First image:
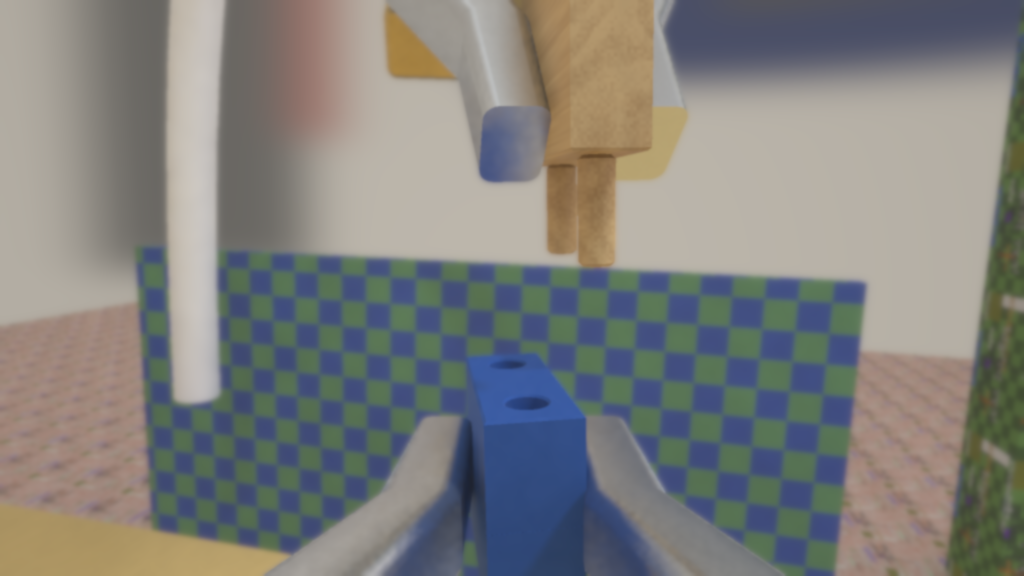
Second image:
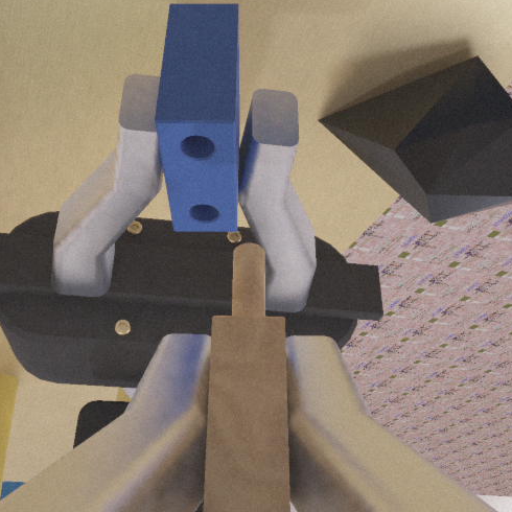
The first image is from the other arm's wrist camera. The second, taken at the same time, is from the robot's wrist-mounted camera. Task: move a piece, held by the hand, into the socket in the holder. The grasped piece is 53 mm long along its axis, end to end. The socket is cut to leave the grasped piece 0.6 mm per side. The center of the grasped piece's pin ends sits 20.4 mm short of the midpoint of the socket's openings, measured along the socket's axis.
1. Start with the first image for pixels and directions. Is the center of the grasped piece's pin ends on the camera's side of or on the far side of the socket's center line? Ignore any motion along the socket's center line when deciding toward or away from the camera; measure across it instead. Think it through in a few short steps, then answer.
The first image: tip at [577, 259], socket at [515, 380]
The second image: tip at [248, 279], socket at [200, 183]
Let g be the gap along the axis, d the offset away from the first image's camera, and s the offset to the right in the first image
s ≈ 10.3 mm
In the first image it looks 19.1 mm out along the axis: 0.96 g + 0.29 d - 0.02 s = 19.1
In the second image it looks 17.2 mm out along the axis: 0.79 g - 0.6 d + 0.06 s = 17.2
Solving: g = 20.4 mm, d = -0.8 mm
Answer: camera's side
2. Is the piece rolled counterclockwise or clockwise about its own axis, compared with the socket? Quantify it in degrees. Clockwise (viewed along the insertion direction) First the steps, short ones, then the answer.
Across its tip, its midline runs from [561, 259] to [592, 258]
Matched to the socket, that would run from [561, 259] to [592, 258]
So it's rolled about 0°
Answer: 0°
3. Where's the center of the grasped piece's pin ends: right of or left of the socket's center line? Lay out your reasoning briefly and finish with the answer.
Tip at [577, 259], socket at [515, 380]
Gap along the axis ≈ 20.4 mm
Pushed straight in, it lands at [577, 381]
Its miss has a component of 61.9 px right
Scale that way ≈ 6.01 px/mm
Offset = 61.9 / 6.01 = 10.3 mm
Answer: right
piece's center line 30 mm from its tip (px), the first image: [576, 64]
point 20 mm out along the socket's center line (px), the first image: [513, 261]
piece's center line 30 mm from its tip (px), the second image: [247, 446]
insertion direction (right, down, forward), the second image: [0.02, -0.82, 0.57]
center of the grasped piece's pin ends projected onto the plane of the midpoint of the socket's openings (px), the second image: [249, 192]
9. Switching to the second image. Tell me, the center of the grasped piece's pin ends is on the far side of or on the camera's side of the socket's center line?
far side
